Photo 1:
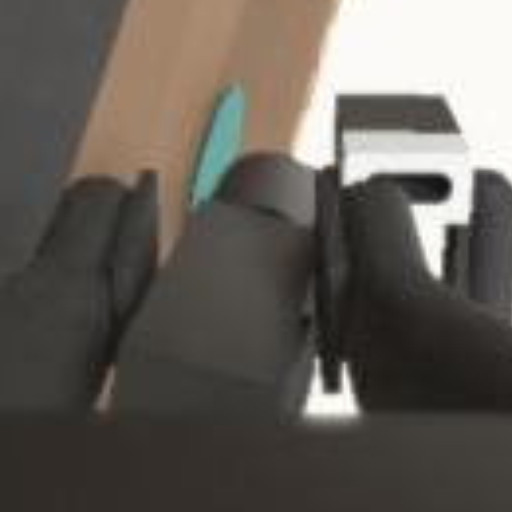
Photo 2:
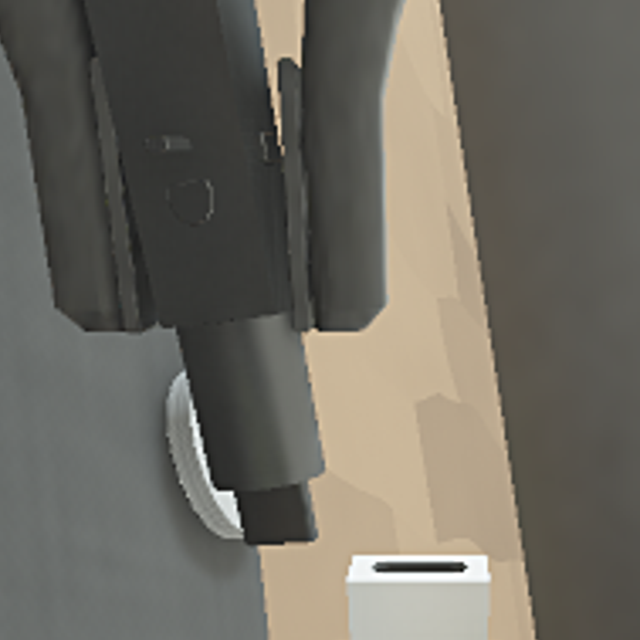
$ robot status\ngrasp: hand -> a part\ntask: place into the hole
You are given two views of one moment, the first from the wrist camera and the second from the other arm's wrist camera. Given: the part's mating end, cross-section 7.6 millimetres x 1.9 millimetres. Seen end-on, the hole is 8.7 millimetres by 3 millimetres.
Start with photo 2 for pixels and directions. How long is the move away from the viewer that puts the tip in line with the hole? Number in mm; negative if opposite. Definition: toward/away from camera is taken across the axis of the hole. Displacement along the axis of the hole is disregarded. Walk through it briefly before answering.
Photo 2: tip at (281, 541), hole at (419, 567)
Photo 1: tip at (279, 178), hole at (408, 188)
Let g be the gap along the axis, d the offset away from photo 2's camera, and s the offset to the right in photo 2
s ≈ -13.2 mm
In photo 2 it looks 2.6 mm out along the axis: 0.95 g + 0.32 d + 0.02 s = 2.6
In photo 1 it looks -4.9 mm out along the axis: 0.36 g - 0.91 d + 0.22 s = -4.9
Solving: g = 2.0 mm, d = 3.0 mm
Final answer: -3.0

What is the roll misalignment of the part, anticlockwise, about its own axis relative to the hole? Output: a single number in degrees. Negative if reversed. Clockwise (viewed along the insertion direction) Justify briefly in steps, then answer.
Across its tip, its midline runs from (246, 543) to (318, 539)
Matched to the hole, that would run from (243, 546) to (319, 537)
So it's rolled about 12° clockwise
Final answer: -12

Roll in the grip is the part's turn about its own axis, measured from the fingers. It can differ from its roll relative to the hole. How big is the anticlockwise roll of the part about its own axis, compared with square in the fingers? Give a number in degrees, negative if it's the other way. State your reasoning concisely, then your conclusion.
Across its tip, its midline runs from (246, 543) to (318, 539)
Square in the fingers, that would run from (243, 546) to (319, 537)
So it's rolled about 13° clockwise
Final answer: -13

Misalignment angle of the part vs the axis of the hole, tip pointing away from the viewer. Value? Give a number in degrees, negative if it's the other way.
-1

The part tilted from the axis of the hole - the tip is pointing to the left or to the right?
right

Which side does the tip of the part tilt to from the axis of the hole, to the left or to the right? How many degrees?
right, 7°

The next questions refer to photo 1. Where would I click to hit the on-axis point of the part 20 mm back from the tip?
(252, 252)

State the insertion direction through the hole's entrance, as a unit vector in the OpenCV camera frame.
[0.00, -0.38, 0.93]

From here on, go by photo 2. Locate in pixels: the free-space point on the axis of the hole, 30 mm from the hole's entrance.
(414, 225)

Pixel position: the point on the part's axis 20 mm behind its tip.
(238, 325)

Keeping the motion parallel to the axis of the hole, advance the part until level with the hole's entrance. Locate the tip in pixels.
(283, 561)

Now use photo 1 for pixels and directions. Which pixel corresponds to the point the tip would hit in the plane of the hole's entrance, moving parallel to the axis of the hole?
(279, 171)
